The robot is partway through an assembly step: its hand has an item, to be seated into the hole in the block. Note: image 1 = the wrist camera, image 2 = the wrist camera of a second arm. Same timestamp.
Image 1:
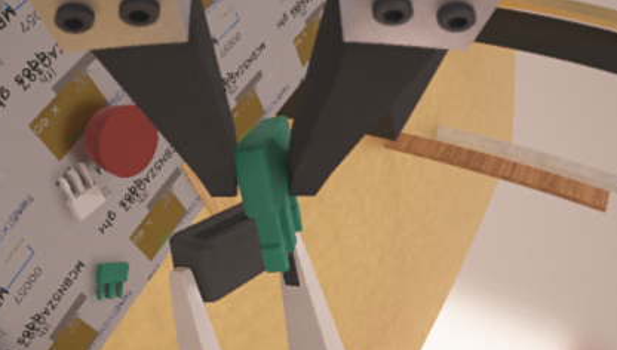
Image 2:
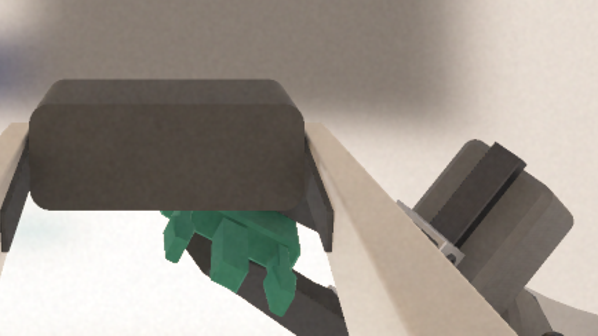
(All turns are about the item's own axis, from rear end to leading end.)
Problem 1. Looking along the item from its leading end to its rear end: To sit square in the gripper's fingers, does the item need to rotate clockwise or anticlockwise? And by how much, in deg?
13° clockwise
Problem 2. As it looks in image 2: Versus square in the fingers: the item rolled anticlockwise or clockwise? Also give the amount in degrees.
13° anticlockwise
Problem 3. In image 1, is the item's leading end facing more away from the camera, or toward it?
away
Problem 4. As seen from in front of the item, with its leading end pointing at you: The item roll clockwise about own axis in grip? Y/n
no
